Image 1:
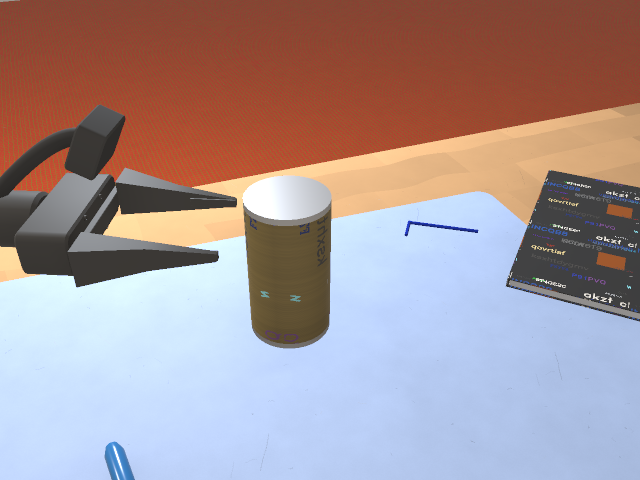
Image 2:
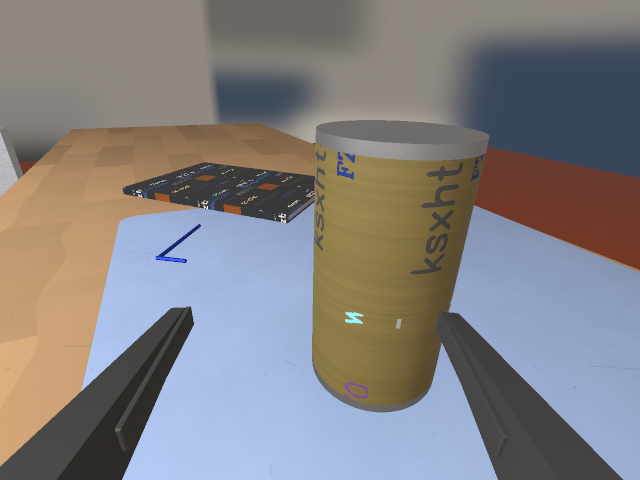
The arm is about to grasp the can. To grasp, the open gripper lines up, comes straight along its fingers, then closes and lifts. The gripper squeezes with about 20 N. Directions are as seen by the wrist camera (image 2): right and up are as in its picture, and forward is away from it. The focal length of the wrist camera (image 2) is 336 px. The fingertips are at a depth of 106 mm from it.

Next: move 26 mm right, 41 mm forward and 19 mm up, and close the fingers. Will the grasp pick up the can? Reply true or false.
true
